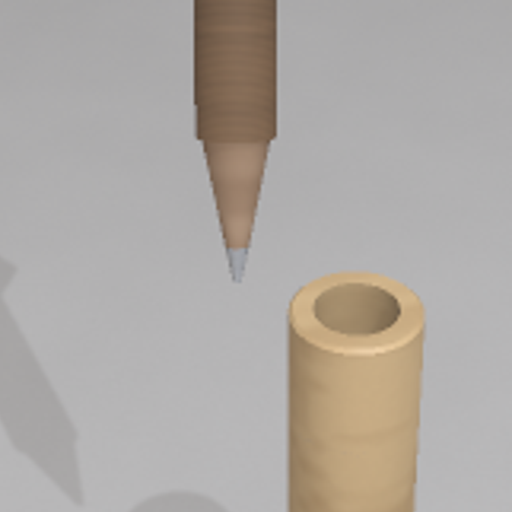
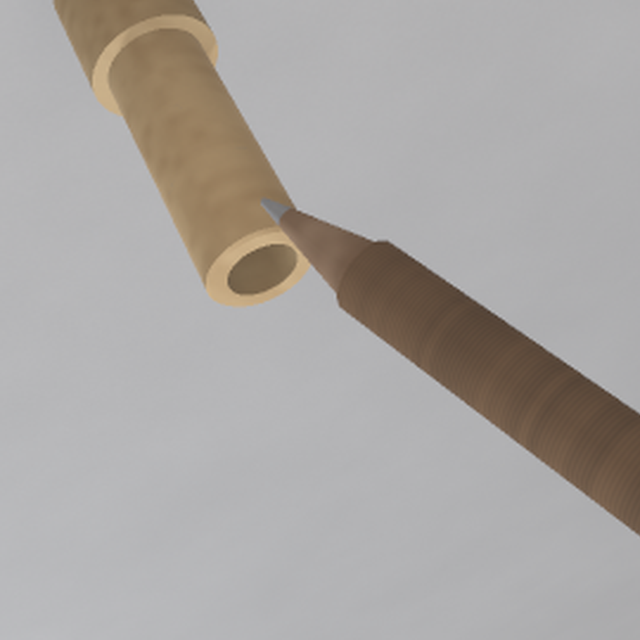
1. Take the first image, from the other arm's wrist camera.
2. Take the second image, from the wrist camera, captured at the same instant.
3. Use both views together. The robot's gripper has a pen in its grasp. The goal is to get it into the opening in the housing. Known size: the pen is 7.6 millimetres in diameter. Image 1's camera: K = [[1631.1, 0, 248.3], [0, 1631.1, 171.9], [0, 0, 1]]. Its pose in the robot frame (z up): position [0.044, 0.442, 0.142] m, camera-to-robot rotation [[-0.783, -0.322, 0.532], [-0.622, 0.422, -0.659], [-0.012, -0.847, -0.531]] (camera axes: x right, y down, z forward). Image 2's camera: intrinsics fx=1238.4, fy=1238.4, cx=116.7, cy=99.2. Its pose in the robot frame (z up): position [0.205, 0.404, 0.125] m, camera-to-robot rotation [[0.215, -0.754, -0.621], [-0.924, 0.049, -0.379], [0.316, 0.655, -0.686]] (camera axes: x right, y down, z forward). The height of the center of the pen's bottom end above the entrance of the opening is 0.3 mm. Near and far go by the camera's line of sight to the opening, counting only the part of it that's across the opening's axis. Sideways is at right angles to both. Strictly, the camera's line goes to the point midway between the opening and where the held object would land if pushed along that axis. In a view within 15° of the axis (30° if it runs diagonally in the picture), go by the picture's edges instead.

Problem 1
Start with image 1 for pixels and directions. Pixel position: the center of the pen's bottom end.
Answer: [237, 281]

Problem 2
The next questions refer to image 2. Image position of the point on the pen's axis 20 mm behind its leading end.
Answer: [416, 311]

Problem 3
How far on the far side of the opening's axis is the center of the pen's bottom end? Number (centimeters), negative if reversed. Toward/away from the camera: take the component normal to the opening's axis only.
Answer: -1.1

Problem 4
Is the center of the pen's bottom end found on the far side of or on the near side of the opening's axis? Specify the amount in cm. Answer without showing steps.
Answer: near side, 1.1 cm

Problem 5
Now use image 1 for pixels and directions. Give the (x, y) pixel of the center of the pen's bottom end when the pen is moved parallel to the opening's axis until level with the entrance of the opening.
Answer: [237, 284]

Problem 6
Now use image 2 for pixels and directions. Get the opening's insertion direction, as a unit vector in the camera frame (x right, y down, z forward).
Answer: [-0.32, -0.66, 0.69]

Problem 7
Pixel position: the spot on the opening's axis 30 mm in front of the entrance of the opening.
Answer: [395, 520]

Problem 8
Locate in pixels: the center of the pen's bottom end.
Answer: [263, 200]

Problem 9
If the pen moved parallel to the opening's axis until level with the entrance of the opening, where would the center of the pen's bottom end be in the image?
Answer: [261, 198]

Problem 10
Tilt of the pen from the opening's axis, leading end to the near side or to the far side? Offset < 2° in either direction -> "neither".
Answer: neither

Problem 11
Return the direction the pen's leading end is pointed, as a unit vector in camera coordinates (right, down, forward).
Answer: [-0.60, -0.44, 0.67]

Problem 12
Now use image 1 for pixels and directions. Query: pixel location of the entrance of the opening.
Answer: [356, 308]

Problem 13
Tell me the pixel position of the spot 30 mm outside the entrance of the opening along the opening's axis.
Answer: [365, 17]

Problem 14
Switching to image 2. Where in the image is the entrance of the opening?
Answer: [262, 270]

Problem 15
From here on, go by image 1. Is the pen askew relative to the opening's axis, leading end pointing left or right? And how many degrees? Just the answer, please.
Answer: 0°

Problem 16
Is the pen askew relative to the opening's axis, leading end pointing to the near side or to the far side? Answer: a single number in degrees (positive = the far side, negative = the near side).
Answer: -21
